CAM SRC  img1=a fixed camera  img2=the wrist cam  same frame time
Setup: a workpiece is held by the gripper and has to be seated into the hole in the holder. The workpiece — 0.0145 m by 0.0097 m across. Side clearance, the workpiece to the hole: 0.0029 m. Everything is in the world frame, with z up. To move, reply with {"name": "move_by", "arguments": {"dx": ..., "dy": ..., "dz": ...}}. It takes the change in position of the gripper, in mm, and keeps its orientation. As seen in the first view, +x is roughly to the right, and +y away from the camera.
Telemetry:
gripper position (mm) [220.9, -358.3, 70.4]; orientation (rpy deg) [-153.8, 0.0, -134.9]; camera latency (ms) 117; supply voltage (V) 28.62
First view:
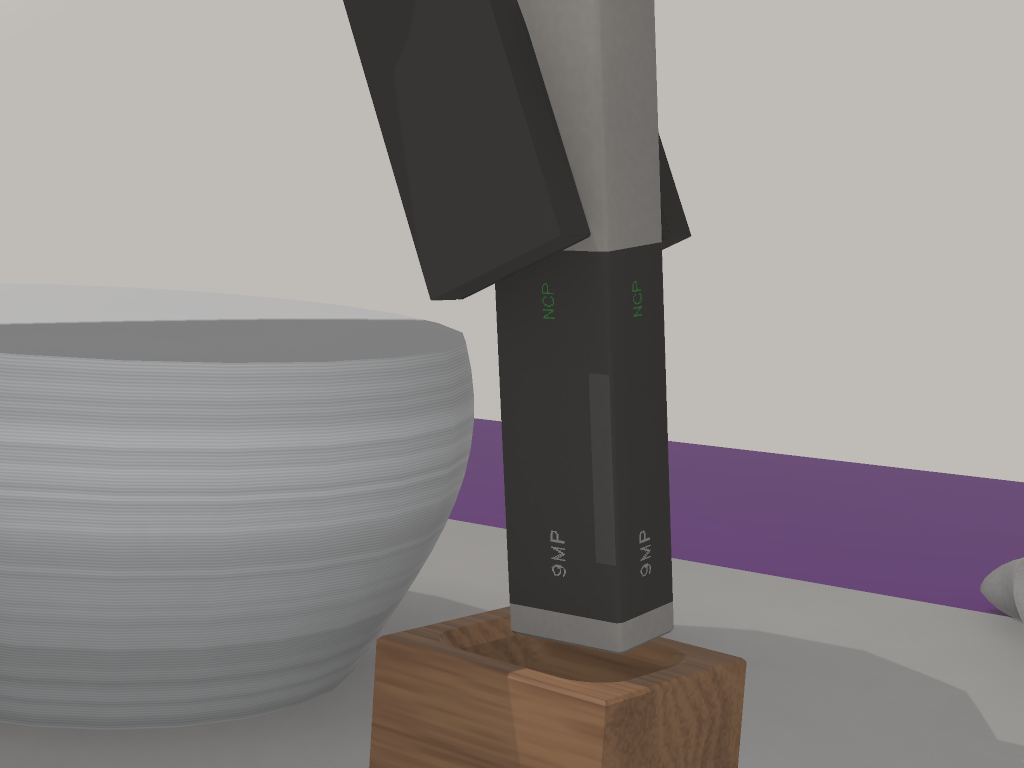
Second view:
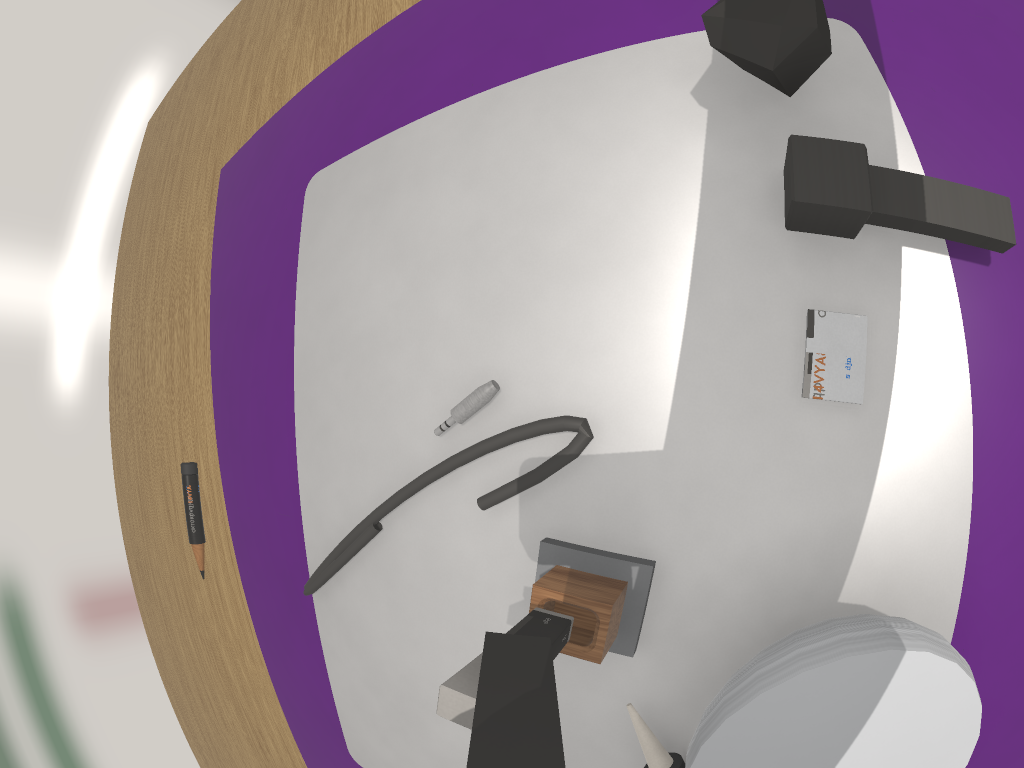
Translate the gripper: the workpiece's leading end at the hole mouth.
{"name": "move_by", "arguments": {"dx": -2.5, "dy": 3.6, "dz": -2.7}}
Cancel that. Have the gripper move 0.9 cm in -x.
{"name": "move_by", "arguments": {"dx": -9.0, "dy": 0.0, "dz": 0.0}}
